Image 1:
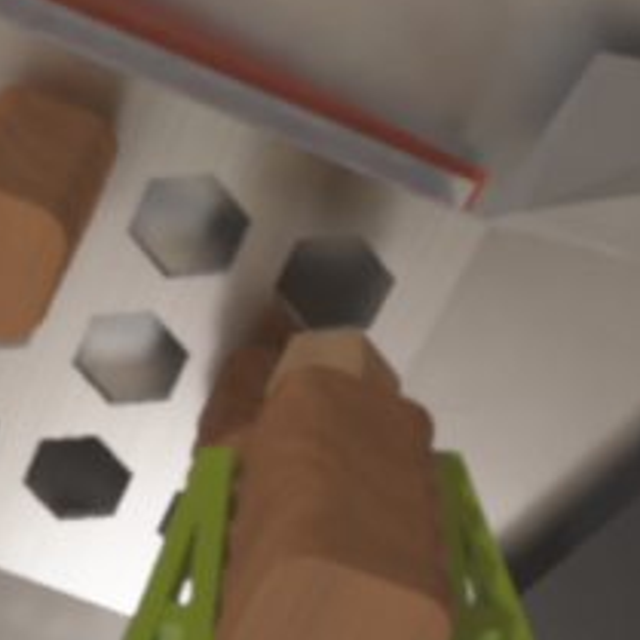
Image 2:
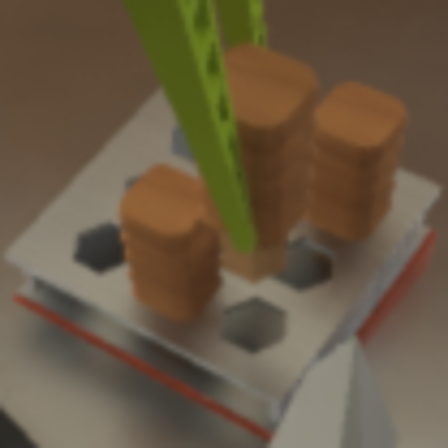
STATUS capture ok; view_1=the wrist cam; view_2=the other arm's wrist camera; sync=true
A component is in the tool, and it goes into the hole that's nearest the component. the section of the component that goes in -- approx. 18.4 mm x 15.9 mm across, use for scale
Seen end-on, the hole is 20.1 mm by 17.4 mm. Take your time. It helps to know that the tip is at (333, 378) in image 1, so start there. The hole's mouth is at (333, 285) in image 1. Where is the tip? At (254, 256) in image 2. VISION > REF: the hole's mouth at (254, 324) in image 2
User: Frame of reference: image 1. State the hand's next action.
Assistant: It's lined up and straight, so push it straight in.
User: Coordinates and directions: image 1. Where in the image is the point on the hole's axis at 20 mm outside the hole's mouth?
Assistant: (332, 349)
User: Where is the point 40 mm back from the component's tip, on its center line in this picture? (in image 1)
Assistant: (331, 576)
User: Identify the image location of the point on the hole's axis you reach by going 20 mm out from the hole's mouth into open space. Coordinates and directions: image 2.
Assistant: (254, 277)
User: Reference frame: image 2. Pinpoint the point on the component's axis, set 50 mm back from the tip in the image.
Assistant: (255, 89)
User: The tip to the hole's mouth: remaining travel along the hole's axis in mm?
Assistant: 28 mm
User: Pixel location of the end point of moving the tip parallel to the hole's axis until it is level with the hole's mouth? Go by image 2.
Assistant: (254, 325)
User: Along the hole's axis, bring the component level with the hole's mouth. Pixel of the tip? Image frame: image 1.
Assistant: (334, 285)
